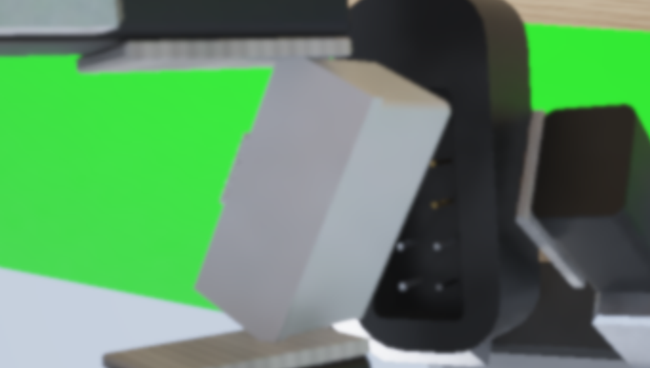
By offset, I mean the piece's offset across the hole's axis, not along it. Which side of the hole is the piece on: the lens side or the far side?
the far side
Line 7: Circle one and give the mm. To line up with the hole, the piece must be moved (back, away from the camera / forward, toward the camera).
Forward, toward the camera, 0.7 mm
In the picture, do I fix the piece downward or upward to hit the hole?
Fix it downward in the picture.
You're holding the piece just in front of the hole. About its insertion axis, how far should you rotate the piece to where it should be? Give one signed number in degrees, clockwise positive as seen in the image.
-29°
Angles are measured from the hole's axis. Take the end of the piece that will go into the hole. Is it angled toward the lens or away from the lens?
Toward the lens
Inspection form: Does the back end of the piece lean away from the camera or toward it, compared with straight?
The back end leans 5° away from the camera.
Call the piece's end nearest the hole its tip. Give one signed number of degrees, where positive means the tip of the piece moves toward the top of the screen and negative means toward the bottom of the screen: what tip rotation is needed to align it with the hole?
3
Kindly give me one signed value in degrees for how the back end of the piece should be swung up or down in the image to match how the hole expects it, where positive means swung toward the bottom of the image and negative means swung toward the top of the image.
+3°
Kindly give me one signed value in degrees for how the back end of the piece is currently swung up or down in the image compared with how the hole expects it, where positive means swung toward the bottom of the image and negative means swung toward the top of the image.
-3°
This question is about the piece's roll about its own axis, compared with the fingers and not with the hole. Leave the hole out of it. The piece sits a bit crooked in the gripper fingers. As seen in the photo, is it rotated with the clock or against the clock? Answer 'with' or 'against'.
with
